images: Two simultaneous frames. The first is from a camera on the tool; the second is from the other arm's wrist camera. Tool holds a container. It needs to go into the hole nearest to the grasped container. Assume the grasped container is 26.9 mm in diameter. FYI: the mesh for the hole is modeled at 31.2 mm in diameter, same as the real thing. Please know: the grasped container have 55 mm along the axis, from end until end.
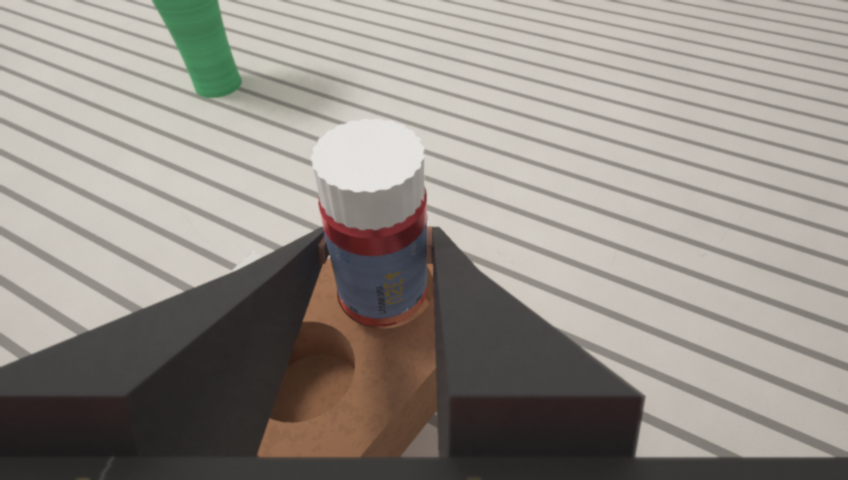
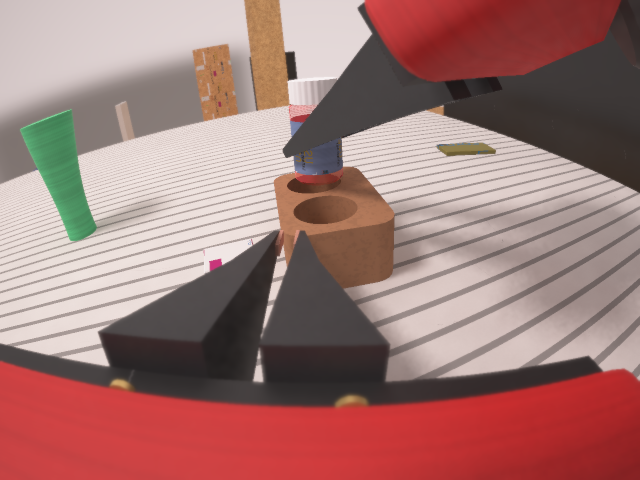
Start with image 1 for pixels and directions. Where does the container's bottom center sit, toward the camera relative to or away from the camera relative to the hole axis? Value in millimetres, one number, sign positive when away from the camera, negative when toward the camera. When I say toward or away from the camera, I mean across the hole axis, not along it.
-5

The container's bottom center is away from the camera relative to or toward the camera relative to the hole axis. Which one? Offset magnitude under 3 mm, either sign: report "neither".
toward

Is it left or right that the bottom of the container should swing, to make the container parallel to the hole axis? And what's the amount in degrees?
right, 1°

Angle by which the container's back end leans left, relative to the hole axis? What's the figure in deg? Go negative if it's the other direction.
-1

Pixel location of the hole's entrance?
[385, 286]

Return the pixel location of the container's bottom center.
[383, 292]

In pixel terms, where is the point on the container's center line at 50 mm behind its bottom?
[370, 170]

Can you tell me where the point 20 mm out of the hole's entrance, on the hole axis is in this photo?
[379, 246]

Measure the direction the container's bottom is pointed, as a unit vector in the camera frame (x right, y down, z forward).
[0.00, 0.65, 0.76]

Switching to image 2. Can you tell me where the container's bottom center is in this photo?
[319, 178]

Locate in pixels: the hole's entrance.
[313, 182]

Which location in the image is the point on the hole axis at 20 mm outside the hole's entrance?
[310, 149]

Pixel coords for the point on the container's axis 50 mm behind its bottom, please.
[312, 89]

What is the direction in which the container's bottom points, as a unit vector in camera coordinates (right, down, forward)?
[0.07, 0.87, 0.49]

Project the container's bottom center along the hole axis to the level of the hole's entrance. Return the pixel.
[320, 184]

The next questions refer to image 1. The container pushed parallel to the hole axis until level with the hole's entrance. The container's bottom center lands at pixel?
[384, 298]

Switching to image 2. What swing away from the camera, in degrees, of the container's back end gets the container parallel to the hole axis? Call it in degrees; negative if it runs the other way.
-1

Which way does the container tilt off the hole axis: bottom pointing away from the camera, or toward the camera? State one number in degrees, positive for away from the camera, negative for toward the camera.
-1
